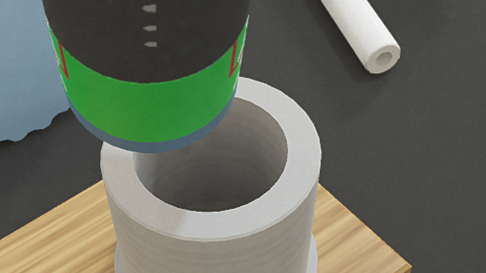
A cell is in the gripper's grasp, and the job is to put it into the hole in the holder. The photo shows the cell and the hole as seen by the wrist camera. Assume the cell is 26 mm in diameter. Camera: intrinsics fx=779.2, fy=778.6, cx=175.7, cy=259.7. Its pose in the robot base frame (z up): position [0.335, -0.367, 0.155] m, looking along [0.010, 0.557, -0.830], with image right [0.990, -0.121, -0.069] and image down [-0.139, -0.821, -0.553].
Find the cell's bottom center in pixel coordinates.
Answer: (150, 74)
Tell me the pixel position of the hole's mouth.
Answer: (209, 150)
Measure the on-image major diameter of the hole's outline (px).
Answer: 155 px
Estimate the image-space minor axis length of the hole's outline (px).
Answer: 117 px
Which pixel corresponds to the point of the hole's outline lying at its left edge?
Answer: (132, 157)
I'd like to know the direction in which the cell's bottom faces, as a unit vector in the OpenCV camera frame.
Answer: [-0.01, 0.30, 0.95]
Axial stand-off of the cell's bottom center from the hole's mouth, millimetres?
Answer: 20.9 mm
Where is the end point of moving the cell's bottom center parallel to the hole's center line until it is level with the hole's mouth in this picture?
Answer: (162, 166)
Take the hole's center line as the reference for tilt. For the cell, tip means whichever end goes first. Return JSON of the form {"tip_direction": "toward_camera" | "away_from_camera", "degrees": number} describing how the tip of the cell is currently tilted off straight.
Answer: {"tip_direction": "away_from_camera", "degrees": 16.6}
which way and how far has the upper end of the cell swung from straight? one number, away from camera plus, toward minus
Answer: -16.6°
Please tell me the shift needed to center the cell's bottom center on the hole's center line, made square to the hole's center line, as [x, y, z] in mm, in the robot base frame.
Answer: [8.5, 2.2, 0.0]
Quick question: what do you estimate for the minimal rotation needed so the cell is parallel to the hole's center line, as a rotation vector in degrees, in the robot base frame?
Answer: [-17, -2, 0]
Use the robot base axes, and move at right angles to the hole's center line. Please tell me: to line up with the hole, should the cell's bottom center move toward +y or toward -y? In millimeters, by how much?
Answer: +y, 2.2 mm
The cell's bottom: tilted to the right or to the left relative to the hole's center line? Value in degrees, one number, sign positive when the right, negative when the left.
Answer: -3.4
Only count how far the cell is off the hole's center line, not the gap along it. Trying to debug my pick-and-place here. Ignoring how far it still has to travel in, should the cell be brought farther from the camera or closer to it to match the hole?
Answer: Farther
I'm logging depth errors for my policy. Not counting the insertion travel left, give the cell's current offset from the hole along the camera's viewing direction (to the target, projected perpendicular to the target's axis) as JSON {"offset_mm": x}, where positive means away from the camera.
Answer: {"offset_mm": -2.7}
